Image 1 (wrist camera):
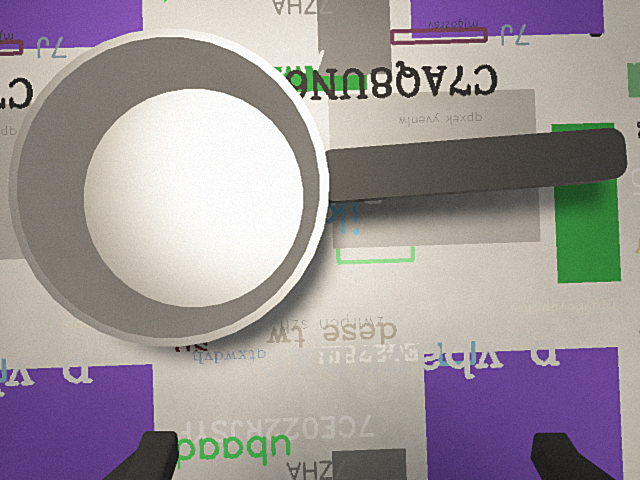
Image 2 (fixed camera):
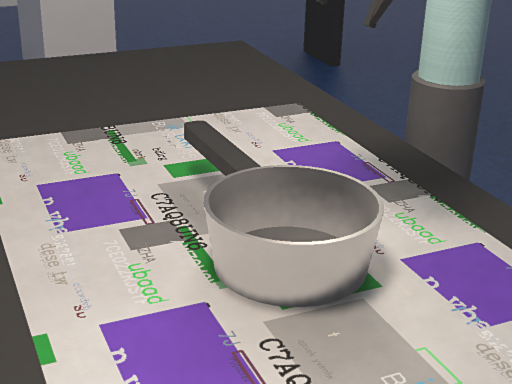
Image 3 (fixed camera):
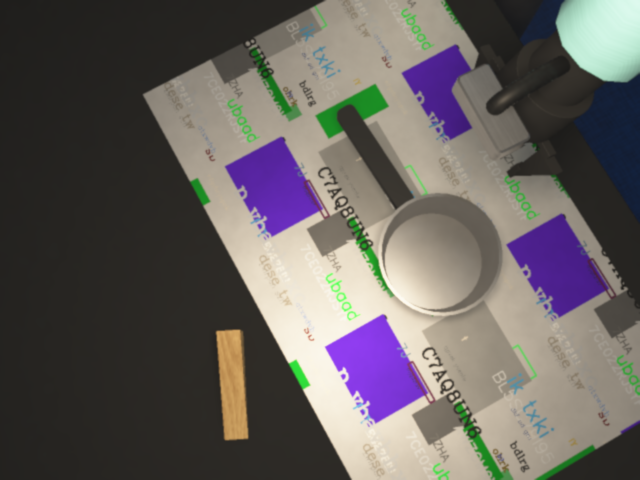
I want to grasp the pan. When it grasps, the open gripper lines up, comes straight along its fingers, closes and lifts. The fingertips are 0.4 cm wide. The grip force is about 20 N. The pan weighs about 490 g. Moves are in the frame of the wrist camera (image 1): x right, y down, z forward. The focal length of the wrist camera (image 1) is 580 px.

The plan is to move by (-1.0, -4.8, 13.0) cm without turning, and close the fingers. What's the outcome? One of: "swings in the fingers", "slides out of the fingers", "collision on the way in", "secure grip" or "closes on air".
swings in the fingers

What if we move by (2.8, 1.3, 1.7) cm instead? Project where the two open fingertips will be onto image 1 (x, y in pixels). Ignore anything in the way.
(314, 475) and (622, 476)

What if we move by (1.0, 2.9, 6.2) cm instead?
(259, 466) and (492, 466)

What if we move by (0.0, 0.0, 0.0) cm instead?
(178, 443) and (531, 445)
